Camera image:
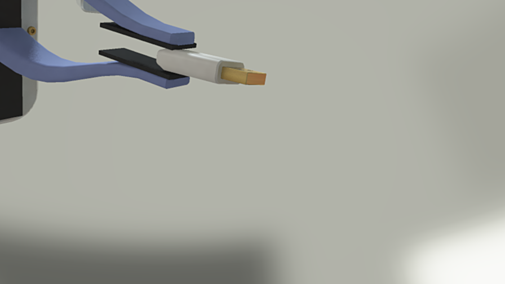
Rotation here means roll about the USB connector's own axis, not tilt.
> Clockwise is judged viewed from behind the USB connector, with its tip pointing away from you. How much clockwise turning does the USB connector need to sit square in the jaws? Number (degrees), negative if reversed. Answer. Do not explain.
7.3
